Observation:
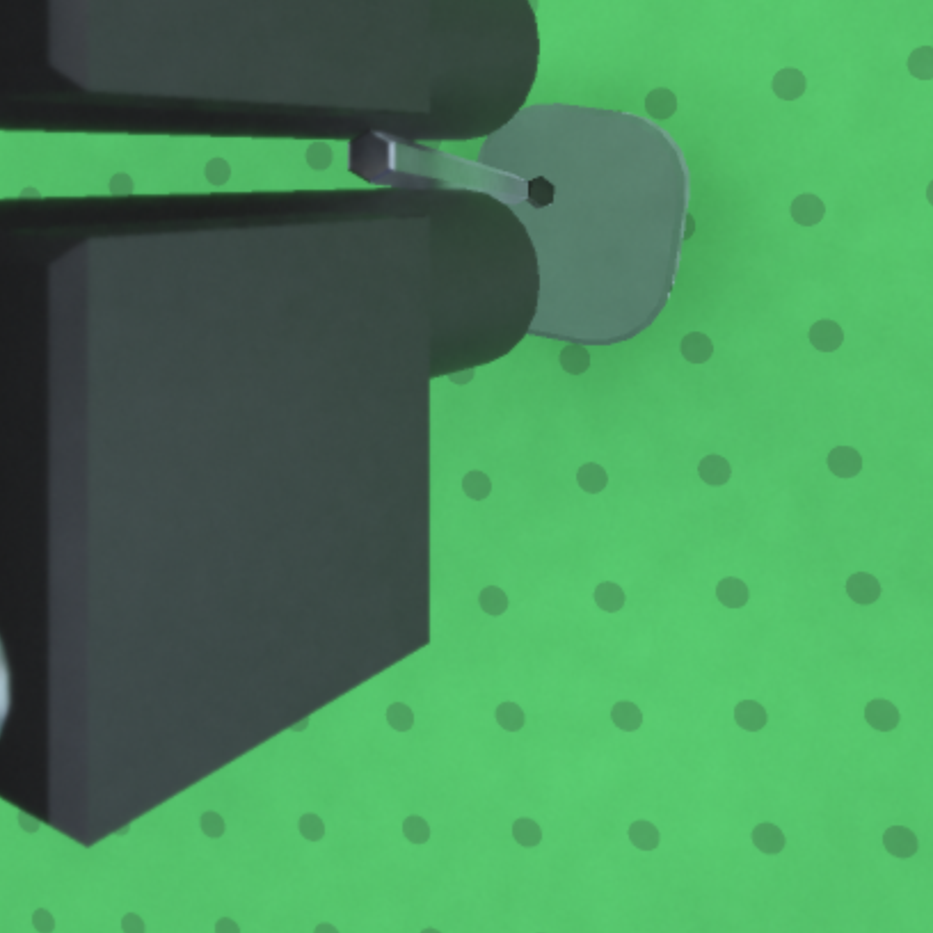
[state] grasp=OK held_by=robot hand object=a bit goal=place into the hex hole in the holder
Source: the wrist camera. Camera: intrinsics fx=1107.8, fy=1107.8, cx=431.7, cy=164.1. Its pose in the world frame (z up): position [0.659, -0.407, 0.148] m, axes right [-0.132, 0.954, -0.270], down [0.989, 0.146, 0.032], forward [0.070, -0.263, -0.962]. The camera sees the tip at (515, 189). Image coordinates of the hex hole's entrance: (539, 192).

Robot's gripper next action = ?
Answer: Swing the bit's rear end 3° left and 5° down in the image, pivoting on its tip. Roll it 9° clockwise, as seen from its rear end. Shift the bit 1.0 mm right and 0.8 mm down in the image. Then slide it straight in.
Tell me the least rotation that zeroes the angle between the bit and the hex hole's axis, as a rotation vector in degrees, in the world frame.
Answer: [2, 5, 0]
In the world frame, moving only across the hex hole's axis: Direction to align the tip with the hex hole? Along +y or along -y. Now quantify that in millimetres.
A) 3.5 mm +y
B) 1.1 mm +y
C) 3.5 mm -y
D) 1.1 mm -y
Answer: B
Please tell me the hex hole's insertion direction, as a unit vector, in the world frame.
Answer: [0.00, 0.00, -1.00]
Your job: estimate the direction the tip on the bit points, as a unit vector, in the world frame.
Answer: [0.10, -0.03, -0.99]
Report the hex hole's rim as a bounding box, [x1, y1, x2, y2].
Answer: [523, 176, 554, 208]
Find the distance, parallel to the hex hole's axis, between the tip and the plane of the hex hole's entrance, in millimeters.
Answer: Can't tell exactly when looking along the axis: about 0 to 12 mm. A look from the side would settle it.
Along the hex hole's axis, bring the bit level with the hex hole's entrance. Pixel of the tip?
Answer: (531, 185)
